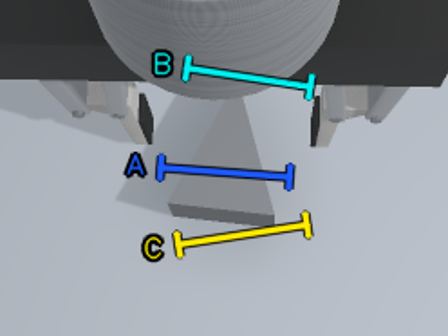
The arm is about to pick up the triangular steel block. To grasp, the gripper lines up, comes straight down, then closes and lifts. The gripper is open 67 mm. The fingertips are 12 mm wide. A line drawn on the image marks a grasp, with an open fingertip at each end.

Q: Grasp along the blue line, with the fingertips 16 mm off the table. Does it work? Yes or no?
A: Yes
